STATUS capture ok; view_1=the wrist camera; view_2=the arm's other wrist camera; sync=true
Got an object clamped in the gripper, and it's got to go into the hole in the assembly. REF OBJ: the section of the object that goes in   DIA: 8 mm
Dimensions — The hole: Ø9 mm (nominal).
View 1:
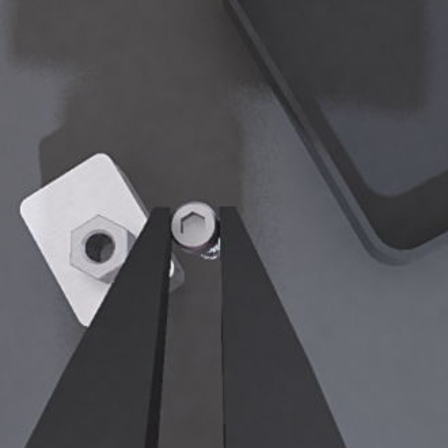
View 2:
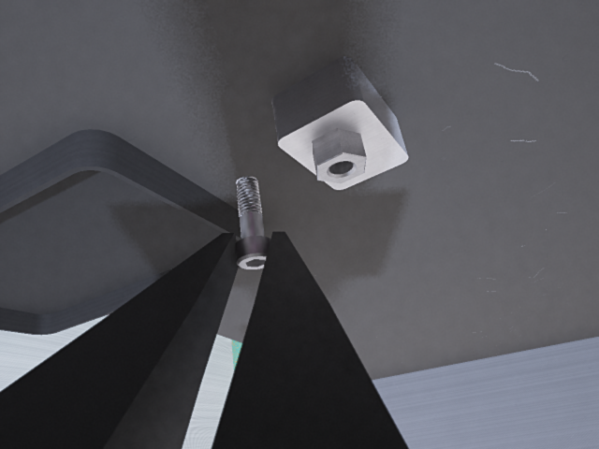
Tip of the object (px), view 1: (210, 246)
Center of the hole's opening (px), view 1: (98, 246)
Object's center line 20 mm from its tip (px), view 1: (199, 233)
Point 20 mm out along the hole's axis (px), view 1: (75, 233)
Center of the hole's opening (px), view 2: (341, 169)
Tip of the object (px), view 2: (246, 181)
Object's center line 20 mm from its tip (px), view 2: (252, 232)
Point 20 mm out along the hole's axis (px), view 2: (352, 218)
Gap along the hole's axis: 0.2 mm
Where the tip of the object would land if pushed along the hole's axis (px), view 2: (246, 181)
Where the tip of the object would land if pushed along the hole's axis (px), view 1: (210, 246)
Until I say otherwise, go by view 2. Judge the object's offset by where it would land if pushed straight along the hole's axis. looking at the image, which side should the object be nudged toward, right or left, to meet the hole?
right
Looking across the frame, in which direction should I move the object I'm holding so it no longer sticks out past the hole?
To the right.
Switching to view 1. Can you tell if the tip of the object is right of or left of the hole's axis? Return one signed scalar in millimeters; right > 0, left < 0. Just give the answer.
+34.0
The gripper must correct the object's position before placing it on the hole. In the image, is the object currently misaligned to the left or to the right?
To the right
